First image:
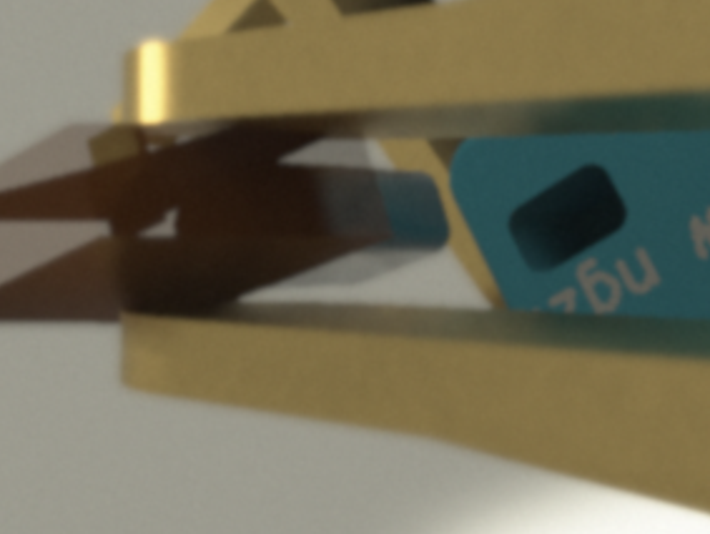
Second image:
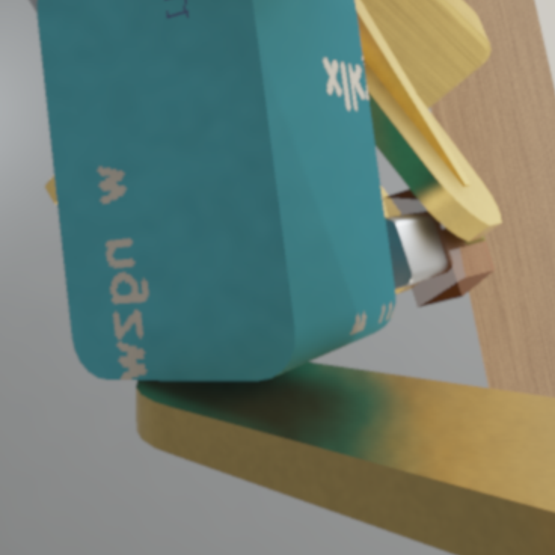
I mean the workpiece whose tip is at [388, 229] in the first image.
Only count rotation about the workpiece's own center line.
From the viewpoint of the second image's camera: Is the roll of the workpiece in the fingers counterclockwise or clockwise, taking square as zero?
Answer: clockwise
